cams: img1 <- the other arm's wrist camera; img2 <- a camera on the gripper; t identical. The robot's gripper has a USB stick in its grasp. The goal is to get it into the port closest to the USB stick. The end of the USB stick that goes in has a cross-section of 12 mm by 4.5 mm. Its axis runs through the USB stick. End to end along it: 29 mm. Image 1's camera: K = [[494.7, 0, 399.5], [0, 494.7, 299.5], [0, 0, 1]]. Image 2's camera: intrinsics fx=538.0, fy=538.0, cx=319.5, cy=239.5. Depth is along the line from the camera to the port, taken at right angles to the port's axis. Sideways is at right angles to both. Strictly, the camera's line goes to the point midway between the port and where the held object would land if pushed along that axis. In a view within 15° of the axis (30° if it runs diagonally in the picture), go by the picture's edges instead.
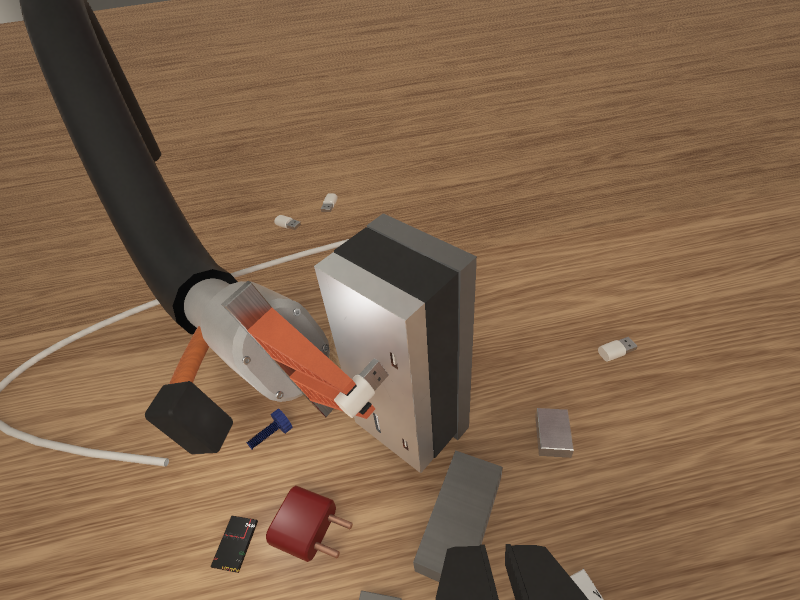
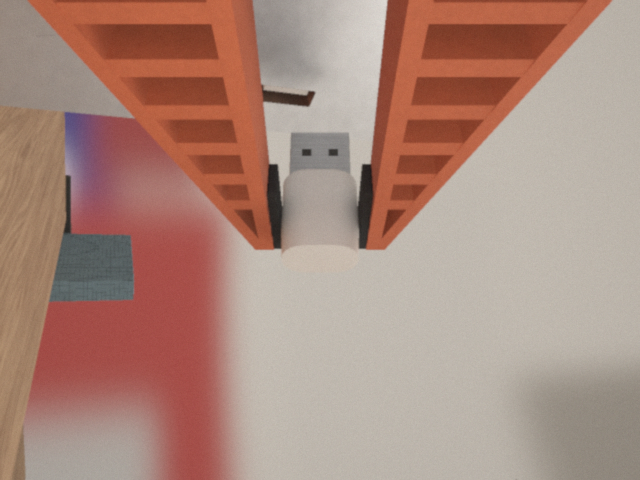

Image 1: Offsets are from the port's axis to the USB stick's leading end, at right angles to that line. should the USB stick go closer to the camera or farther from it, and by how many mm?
farther from the camera, 6.1 mm
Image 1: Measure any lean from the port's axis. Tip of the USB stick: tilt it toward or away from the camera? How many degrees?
Away, 9°
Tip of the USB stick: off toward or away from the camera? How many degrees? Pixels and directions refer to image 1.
Toward, 9°
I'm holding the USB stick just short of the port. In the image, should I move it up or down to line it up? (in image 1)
down
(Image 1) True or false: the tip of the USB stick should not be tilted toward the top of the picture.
True
